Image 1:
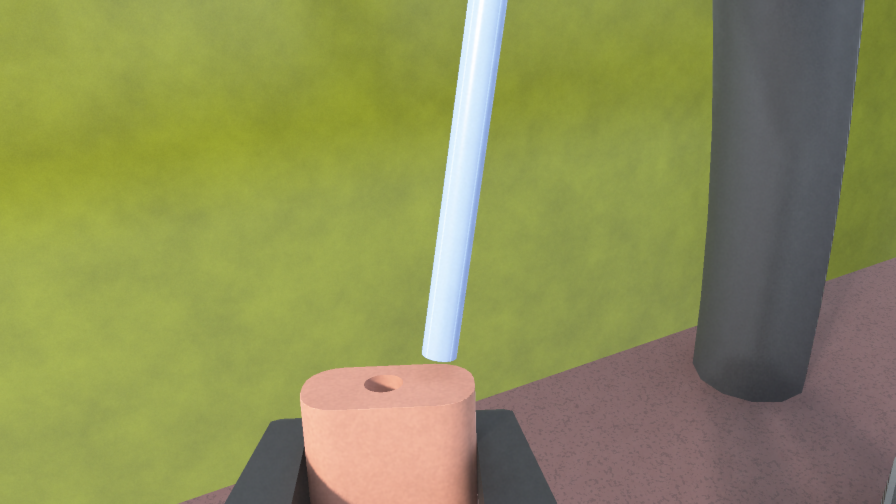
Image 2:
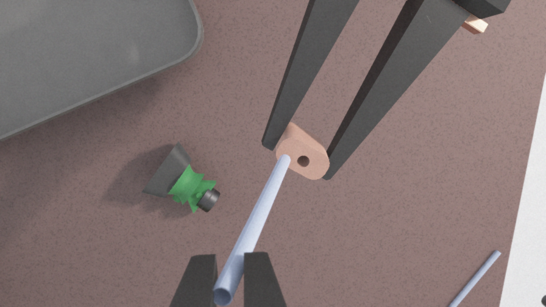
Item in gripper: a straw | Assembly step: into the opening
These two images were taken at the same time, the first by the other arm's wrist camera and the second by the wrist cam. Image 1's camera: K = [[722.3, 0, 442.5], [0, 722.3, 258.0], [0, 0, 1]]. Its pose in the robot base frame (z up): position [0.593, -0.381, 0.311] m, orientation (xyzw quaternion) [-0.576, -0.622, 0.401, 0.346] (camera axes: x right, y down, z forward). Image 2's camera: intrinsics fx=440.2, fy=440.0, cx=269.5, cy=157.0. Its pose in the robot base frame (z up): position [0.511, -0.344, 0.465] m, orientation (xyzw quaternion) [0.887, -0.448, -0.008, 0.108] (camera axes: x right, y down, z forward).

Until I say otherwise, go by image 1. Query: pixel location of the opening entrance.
x=383, y=383
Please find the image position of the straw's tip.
x=439, y=355
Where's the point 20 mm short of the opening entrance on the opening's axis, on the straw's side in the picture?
x=376, y=271
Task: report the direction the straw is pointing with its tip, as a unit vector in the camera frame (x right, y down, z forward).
[-0.13, 0.97, 0.22]
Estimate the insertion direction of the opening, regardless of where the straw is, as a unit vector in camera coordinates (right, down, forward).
[0.03, 0.96, 0.28]
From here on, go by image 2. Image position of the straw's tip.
x=284, y=159
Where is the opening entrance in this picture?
x=303, y=161
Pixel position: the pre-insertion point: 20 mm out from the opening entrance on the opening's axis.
x=306, y=175
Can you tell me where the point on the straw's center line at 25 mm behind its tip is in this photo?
x=277, y=176
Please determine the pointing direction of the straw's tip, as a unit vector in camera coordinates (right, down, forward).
[0.17, -0.30, 0.94]
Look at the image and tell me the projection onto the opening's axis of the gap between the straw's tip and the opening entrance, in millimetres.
3.4
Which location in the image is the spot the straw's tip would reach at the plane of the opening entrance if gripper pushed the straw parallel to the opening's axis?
x=284, y=157
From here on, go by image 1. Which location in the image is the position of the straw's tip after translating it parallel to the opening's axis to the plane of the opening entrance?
x=439, y=373
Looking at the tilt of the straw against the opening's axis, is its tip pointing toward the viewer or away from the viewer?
toward
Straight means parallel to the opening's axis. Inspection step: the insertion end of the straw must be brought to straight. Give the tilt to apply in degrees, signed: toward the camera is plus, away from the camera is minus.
-3°
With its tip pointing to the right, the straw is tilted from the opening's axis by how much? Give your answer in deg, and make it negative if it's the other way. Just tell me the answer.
-10
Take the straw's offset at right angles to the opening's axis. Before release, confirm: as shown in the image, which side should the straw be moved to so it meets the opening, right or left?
Left
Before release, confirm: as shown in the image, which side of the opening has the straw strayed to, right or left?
Right
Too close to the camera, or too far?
Too far.
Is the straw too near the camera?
No
